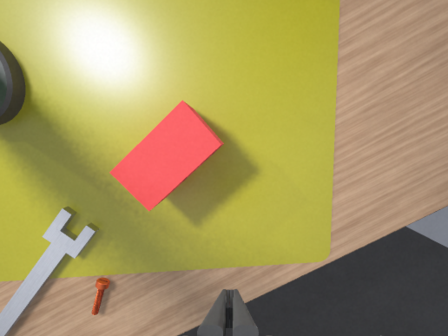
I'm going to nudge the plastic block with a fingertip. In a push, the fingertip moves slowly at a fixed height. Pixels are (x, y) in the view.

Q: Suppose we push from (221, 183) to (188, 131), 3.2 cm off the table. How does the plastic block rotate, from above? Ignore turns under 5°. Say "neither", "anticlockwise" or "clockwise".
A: anticlockwise
